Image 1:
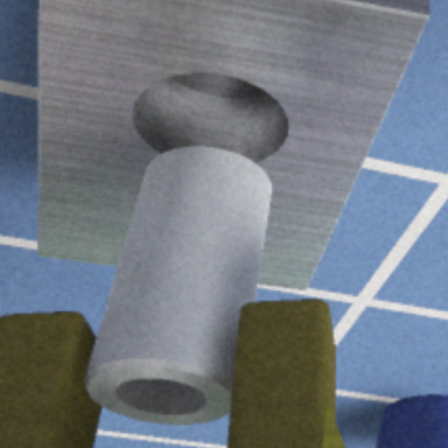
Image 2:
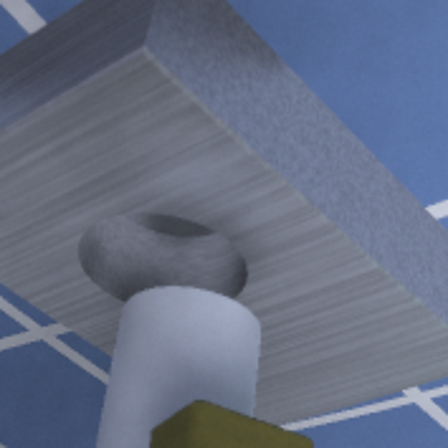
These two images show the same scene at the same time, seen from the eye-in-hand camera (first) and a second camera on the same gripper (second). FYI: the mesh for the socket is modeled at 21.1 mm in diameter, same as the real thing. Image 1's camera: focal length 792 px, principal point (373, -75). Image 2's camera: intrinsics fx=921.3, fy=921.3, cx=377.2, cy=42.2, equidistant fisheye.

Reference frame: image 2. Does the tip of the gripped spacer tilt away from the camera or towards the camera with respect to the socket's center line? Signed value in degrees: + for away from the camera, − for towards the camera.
-2
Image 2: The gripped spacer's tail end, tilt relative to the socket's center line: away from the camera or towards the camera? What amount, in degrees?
away, 2°
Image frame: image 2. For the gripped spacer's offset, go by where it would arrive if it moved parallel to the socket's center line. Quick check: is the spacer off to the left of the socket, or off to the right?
It's off to the right.
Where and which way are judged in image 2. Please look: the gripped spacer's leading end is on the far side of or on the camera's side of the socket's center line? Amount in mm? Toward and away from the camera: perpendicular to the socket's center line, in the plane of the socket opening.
far side, 2.5 mm
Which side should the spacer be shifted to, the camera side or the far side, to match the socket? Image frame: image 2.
The camera side, 2.5 mm.
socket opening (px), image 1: (211, 123)
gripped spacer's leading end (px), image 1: (208, 184)
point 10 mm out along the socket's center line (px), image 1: (198, 189)
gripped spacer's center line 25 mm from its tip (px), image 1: (164, 385)
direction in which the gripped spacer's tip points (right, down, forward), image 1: [0.03, -0.63, 0.78]
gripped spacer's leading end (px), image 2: (191, 324)
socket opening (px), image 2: (162, 266)
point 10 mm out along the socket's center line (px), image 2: (150, 336)
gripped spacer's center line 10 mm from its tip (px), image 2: (180, 397)
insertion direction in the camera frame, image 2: [-0.01, -0.65, 0.76]
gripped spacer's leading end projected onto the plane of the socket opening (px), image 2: (197, 284)
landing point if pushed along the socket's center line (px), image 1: (215, 146)
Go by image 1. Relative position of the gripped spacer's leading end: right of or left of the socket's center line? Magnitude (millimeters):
right, 1.2 mm
